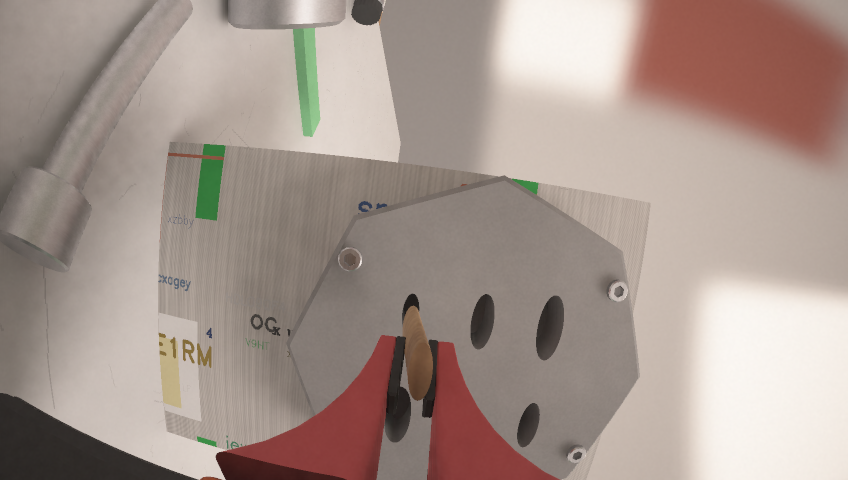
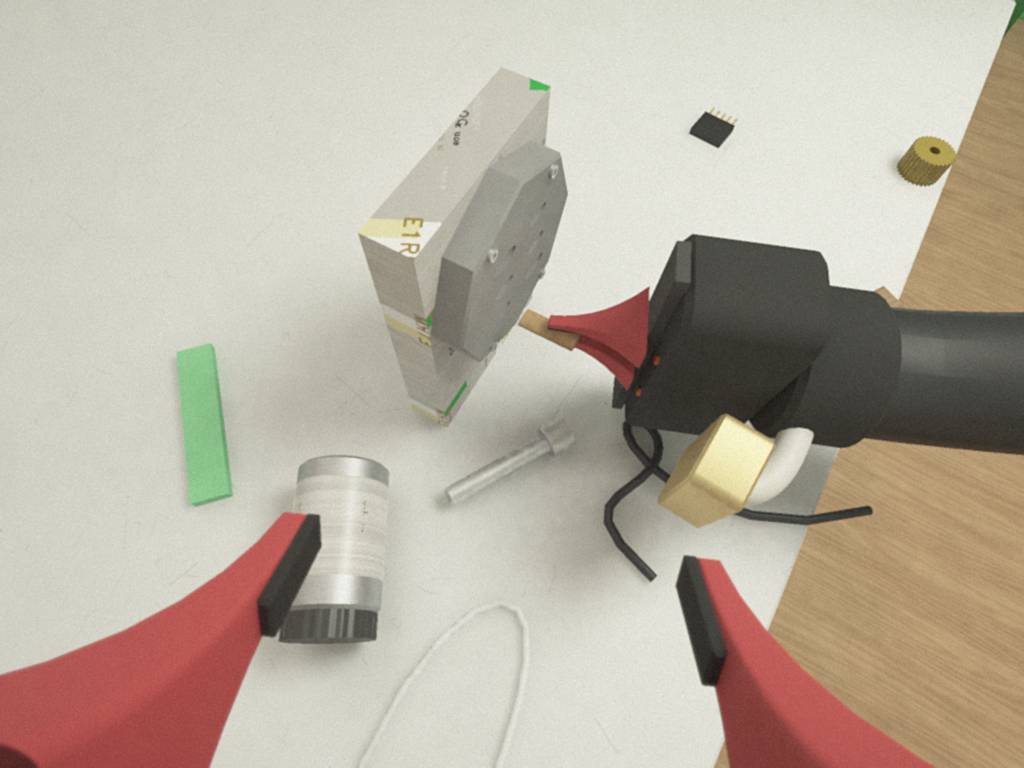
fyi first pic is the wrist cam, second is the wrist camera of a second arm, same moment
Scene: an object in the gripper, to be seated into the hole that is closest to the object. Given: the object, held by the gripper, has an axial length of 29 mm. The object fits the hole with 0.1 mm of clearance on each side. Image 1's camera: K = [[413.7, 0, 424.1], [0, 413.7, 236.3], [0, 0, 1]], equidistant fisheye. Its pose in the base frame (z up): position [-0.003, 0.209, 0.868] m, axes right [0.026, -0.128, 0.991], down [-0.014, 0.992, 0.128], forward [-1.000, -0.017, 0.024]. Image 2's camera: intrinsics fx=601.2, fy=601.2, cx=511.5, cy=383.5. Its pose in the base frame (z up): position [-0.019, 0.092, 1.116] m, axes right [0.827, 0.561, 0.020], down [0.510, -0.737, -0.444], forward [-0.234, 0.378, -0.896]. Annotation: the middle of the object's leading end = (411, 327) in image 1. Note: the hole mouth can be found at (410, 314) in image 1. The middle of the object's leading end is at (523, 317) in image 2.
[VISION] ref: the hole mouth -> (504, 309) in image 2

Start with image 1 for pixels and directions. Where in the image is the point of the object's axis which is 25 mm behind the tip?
(418, 363)

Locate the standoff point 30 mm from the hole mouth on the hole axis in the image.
(407, 354)

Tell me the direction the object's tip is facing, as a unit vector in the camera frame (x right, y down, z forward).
[-0.08, -0.04, 1.00]

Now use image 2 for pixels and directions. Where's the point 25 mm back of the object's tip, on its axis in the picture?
(568, 339)

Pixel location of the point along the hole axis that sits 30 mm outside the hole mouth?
(559, 336)

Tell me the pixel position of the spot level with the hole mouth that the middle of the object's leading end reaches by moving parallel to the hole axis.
(505, 308)

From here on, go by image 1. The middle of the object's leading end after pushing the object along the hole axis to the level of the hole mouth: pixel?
(411, 316)

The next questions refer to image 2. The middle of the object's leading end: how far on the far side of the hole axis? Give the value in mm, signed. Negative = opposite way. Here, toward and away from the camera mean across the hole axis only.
-0.1

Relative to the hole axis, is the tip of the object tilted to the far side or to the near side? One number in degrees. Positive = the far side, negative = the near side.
4.3

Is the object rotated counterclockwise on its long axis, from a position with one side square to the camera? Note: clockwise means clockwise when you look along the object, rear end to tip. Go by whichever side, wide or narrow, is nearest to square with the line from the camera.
No
